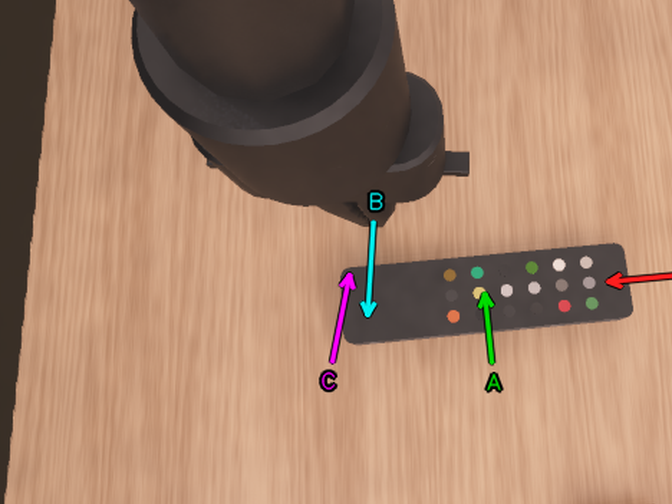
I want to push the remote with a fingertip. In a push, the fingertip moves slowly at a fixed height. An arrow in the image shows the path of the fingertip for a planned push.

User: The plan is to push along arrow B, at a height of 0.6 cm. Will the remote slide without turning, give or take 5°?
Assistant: No.
